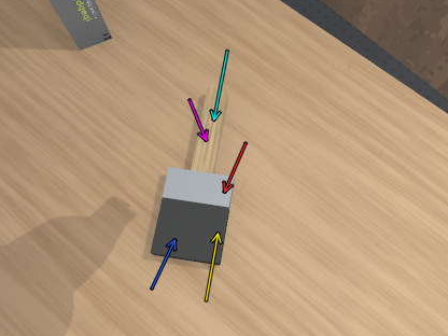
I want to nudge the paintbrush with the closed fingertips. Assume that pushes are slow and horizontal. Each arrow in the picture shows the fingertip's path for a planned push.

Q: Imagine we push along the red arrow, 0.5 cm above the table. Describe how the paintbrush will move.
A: It slides, and turns clockwise by about 15° (seen from above).

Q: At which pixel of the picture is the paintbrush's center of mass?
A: (200, 185)

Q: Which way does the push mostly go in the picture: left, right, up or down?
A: down

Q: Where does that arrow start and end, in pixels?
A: From (245, 143) to (224, 191)
